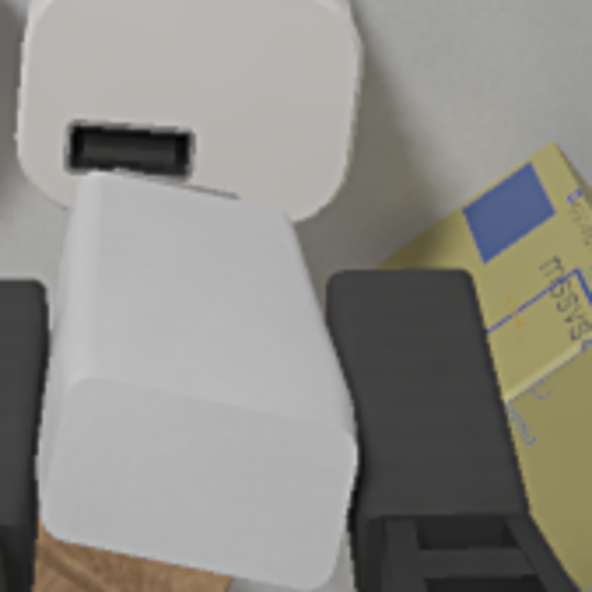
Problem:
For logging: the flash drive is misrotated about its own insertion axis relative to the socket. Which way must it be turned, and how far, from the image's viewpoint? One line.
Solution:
counterclockwise 8 degrees
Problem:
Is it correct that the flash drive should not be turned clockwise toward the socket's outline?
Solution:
Yes
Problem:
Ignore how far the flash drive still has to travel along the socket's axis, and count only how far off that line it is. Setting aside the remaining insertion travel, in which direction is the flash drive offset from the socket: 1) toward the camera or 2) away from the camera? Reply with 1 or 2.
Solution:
1
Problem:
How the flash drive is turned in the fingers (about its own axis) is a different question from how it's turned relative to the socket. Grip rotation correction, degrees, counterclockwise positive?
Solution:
+14°
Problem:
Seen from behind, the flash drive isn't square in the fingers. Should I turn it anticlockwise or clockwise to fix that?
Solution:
anticlockwise
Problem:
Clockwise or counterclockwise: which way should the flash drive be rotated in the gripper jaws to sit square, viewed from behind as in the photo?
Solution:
Counterclockwise
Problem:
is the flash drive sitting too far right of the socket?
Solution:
yes
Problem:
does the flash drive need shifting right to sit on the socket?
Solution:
no
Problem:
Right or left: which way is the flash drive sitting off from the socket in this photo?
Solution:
right
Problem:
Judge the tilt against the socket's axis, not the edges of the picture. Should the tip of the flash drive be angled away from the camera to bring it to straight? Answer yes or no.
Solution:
no
